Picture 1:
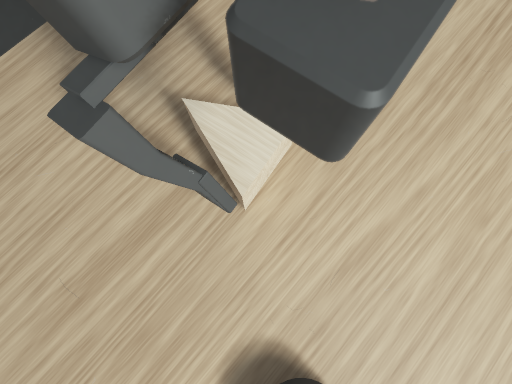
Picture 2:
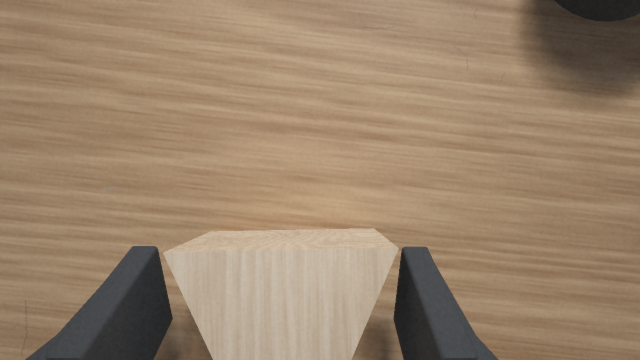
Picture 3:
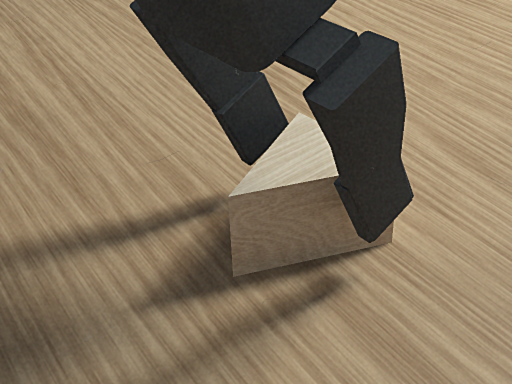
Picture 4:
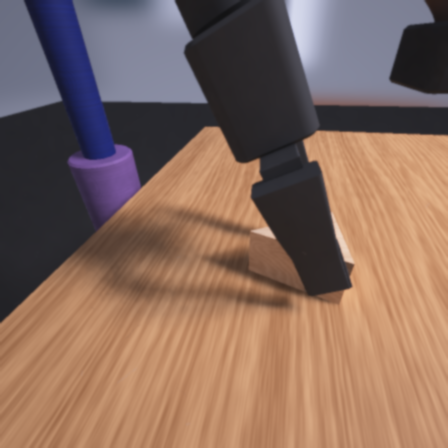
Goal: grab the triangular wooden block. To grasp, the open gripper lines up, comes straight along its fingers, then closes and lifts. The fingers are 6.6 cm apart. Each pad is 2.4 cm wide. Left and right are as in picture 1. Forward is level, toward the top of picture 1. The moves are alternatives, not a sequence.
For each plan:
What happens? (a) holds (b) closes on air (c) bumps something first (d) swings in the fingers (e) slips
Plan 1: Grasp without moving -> a
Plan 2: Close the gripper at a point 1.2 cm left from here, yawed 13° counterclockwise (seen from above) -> a
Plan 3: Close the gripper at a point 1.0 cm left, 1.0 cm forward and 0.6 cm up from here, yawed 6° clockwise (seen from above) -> a
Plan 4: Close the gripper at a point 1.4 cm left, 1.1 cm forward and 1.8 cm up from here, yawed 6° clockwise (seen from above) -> e
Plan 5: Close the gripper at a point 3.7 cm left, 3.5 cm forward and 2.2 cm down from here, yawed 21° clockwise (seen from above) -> c
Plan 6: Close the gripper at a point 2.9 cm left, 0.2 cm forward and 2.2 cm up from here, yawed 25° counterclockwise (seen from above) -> b
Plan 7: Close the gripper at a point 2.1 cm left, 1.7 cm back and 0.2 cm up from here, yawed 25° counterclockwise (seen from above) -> c
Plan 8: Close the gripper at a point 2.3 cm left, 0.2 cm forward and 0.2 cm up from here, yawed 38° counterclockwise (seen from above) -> a
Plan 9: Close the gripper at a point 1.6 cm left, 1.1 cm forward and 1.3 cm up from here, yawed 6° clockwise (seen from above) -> e
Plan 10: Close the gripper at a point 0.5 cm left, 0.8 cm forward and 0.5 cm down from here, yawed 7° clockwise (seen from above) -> a
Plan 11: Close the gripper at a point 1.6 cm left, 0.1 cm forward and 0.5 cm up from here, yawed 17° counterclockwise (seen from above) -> a
